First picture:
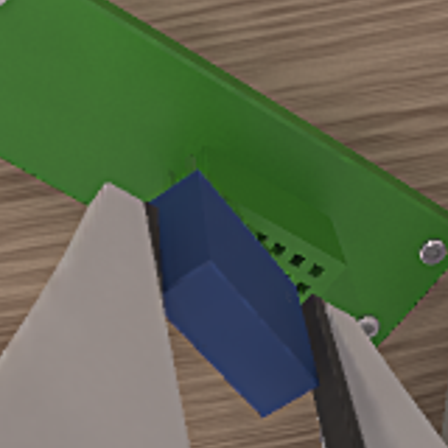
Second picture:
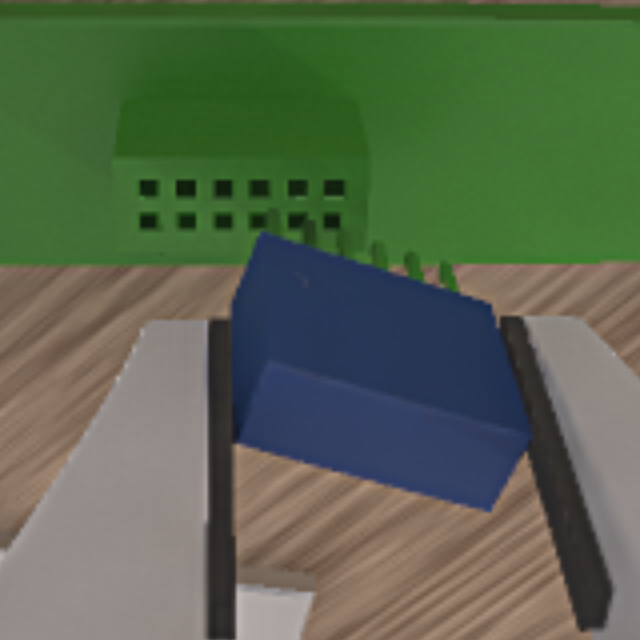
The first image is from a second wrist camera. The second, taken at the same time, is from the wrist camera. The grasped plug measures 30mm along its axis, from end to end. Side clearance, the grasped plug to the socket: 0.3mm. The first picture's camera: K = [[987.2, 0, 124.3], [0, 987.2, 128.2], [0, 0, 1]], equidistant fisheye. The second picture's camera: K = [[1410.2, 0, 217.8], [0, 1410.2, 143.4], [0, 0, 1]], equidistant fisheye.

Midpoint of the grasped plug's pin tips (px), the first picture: (217, 211)
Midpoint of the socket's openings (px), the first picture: (261, 254)
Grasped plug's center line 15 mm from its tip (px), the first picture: (227, 272)
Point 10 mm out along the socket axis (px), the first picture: (269, 293)
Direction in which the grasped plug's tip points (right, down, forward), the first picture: [0.00, -0.43, 0.91]
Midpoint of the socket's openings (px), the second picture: (241, 206)
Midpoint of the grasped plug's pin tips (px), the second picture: (352, 256)
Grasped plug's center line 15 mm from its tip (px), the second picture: (367, 340)
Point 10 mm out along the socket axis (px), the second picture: (243, 257)
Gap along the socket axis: 0.30 cm
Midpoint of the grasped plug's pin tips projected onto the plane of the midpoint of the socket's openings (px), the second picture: (350, 241)
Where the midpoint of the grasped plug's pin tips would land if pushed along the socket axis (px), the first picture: (216, 200)
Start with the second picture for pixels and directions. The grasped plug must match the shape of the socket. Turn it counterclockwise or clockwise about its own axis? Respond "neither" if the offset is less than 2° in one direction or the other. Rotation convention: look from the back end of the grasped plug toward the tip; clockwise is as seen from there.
Counterclockwise
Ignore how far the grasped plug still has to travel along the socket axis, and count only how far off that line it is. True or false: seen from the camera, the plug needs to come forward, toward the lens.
True
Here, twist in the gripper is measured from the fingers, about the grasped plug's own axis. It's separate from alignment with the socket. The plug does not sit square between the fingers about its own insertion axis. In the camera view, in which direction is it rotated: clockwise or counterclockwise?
Clockwise
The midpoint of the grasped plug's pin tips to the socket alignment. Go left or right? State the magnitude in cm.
1.00 cm left
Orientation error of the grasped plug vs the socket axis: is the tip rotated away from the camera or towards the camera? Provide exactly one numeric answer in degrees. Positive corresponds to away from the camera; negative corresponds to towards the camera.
0
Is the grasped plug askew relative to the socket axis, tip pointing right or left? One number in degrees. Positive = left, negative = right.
0
